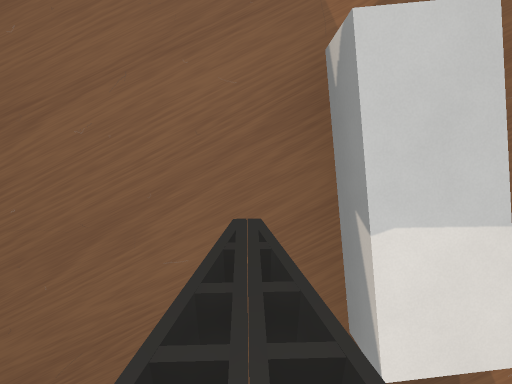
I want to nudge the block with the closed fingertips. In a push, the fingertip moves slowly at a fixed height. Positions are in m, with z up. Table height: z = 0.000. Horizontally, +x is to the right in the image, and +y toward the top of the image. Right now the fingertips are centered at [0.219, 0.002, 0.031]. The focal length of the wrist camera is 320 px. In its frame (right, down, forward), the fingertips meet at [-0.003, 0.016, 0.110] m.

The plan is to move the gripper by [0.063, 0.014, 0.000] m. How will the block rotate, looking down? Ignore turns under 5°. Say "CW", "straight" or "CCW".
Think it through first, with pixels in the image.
The push goes from [247, 238] to [427, 195].
In the image, it goes mostly right.
The center of mass is at [412, 192]. Projected to the push's height, it's at [432, 194].
The push's line passes through the center of mass.
Pushing right, through the center of mass, slides it with almost no turn.
Answer: straight

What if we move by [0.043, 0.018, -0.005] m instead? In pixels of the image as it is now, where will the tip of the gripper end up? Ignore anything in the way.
[366, 184]

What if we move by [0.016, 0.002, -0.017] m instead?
[287, 225]

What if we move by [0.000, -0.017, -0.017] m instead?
[247, 271]

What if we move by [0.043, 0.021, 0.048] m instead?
[472, 181]

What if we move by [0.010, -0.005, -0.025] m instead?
[271, 237]

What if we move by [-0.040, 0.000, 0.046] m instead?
[43, 288]
